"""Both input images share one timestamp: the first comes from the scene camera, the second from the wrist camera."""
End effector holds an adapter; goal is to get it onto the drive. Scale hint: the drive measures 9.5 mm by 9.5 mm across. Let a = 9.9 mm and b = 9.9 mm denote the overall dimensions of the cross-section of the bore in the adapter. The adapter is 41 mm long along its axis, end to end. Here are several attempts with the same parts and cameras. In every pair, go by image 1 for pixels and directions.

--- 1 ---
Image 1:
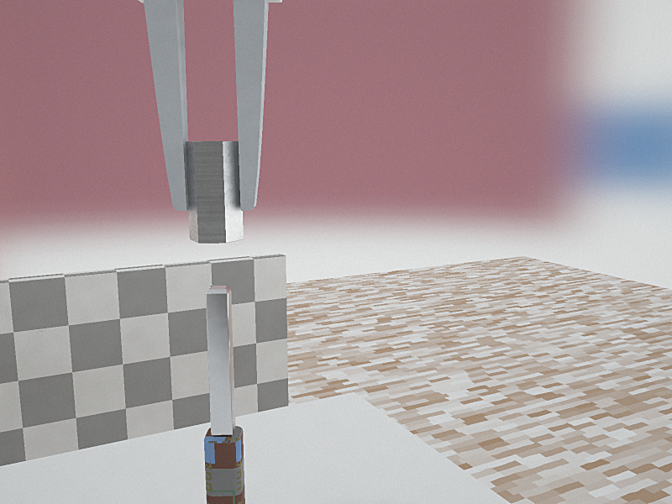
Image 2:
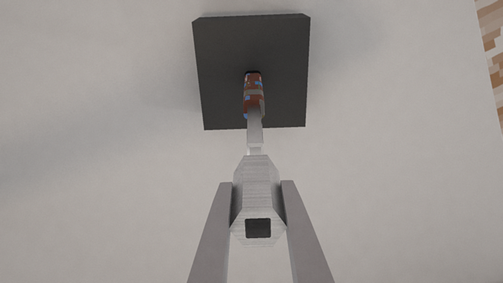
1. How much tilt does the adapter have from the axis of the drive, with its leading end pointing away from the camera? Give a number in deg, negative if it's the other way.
0

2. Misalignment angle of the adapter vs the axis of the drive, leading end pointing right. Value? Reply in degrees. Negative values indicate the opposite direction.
0

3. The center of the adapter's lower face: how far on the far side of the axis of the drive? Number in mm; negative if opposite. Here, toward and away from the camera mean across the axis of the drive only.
0.0

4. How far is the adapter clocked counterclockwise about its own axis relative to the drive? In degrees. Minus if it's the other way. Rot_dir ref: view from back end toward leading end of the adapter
0
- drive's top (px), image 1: (218, 287)

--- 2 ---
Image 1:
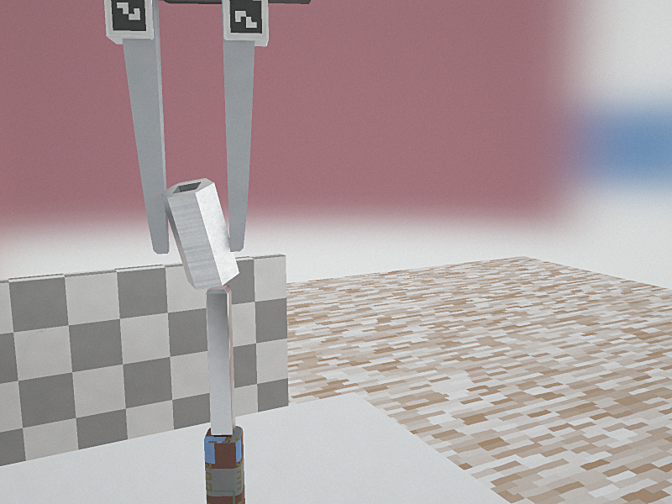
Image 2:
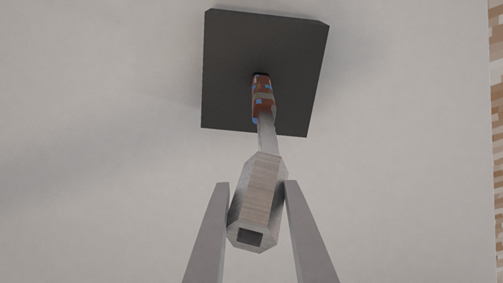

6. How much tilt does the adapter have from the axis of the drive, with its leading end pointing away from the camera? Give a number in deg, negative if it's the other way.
+11

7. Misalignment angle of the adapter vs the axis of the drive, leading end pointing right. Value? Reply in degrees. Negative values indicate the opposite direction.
+13

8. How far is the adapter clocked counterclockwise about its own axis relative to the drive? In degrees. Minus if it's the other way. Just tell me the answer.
-3
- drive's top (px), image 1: (218, 287)

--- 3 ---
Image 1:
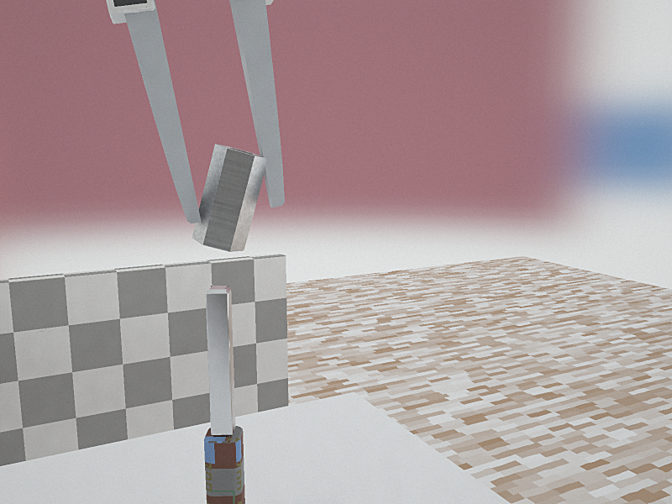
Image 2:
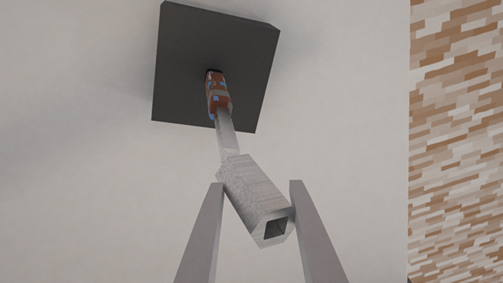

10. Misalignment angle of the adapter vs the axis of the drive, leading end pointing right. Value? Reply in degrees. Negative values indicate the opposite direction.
-16

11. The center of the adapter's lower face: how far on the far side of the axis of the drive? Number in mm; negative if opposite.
+2.8

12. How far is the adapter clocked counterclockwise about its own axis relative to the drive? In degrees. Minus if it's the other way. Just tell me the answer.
+6
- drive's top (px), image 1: (218, 287)

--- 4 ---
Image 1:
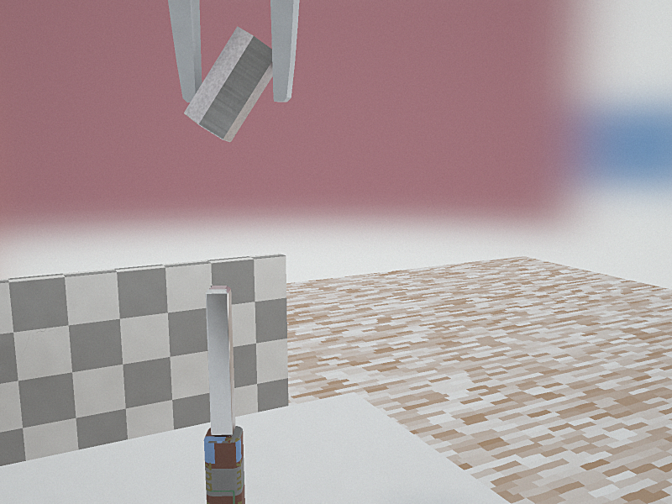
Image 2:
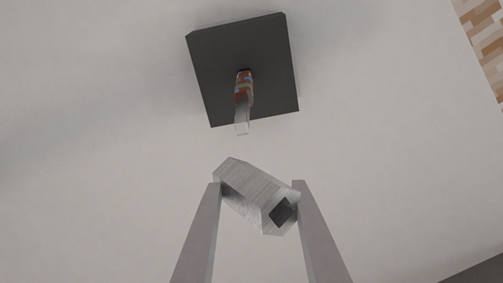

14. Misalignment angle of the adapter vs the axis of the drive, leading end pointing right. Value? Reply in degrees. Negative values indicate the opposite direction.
-33

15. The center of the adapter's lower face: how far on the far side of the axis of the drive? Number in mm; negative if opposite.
+4.5

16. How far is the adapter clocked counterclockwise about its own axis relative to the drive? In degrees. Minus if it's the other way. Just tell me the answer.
+21
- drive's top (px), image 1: (218, 287)

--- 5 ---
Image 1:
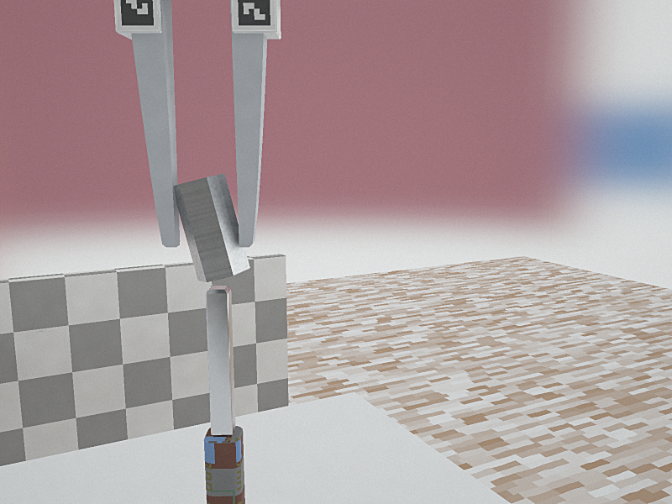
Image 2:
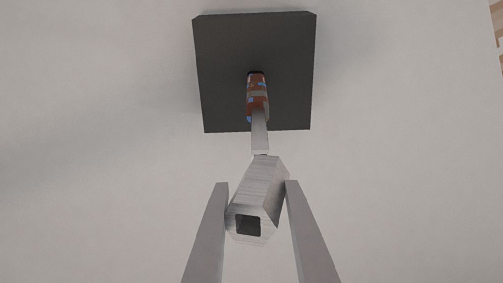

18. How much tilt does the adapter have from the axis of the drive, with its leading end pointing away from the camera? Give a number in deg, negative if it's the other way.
-4

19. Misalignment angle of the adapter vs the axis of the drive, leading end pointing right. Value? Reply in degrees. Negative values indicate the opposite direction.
+13

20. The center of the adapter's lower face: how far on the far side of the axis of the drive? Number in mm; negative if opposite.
-4.2

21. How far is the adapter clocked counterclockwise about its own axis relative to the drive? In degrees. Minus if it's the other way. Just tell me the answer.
0
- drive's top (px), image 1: (218, 287)

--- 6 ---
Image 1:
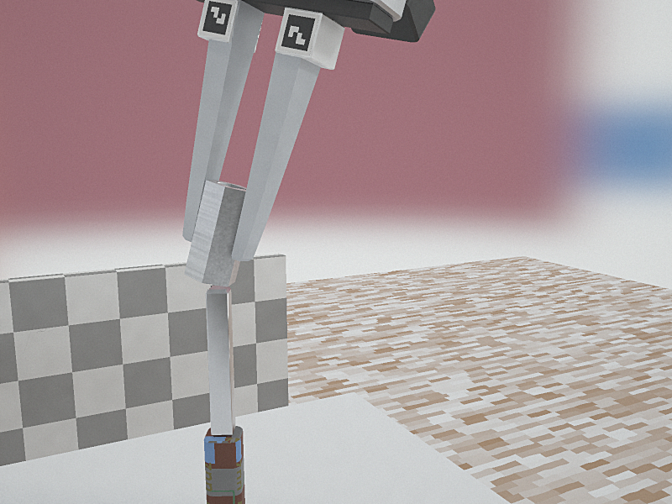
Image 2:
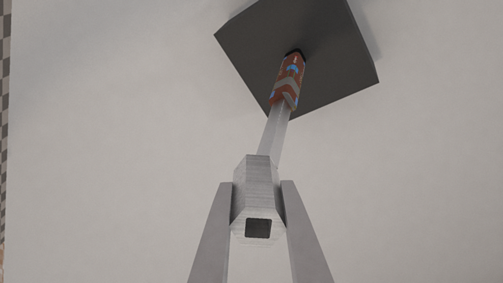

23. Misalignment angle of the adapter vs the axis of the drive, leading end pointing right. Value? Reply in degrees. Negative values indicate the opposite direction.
-15

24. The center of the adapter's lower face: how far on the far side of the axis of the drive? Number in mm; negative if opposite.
+2.1
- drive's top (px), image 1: (218, 287)
